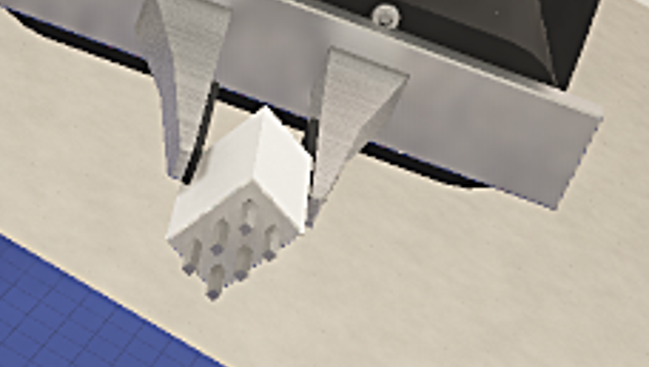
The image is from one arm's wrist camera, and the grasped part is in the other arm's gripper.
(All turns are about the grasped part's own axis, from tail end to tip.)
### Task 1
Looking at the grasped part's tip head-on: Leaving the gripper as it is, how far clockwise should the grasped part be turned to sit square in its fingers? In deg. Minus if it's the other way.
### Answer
-30
